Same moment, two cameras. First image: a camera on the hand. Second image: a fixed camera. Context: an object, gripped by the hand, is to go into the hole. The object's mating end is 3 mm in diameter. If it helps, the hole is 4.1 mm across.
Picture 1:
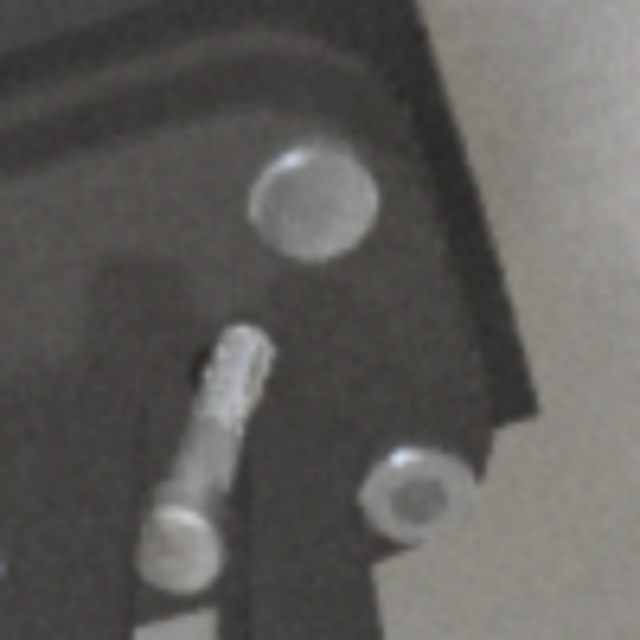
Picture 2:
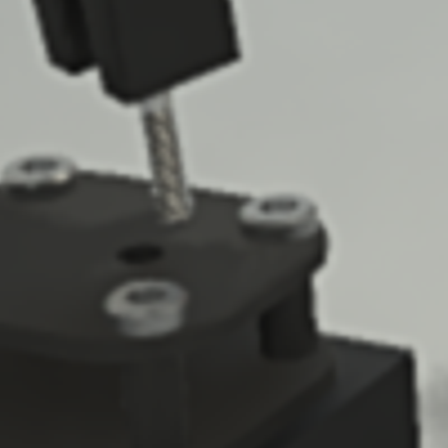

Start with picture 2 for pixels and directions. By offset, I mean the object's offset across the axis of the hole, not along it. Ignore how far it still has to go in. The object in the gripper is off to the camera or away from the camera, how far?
Away from the camera, 0.9 mm.
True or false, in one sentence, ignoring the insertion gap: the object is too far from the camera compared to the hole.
True, it is too far from the camera.
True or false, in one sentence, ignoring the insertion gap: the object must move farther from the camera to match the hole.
False, it must not move farther from the camera.
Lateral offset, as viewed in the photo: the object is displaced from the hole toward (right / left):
Right
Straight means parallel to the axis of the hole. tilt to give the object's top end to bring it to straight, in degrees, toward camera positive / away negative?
+10.3°
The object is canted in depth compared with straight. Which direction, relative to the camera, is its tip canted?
Toward the camera
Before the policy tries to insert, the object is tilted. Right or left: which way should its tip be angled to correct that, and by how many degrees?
Left, 4.8 degrees
